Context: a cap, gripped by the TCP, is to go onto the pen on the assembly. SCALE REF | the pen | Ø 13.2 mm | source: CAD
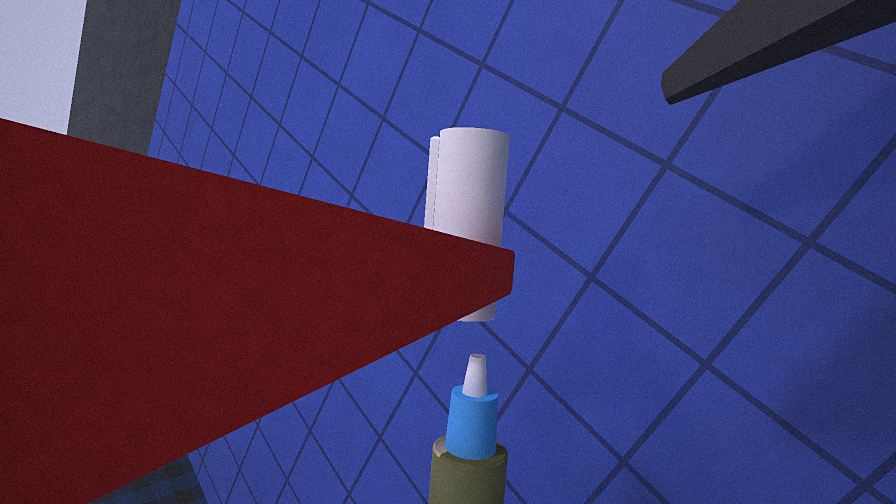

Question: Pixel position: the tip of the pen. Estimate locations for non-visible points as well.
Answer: (477, 355)
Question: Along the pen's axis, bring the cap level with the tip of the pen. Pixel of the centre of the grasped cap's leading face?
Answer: (458, 351)
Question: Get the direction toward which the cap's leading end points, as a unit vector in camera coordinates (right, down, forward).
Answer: [-0.08, 0.99, 0.07]
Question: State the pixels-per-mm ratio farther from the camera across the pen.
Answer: 1.1
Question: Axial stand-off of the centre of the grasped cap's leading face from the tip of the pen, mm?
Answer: 9.9 mm
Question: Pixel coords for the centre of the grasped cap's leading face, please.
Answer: (460, 314)
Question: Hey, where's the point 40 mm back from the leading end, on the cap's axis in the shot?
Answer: (473, 159)
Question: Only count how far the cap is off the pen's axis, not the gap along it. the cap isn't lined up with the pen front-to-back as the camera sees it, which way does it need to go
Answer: forward, toward the camera
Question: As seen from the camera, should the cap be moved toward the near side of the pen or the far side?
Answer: near
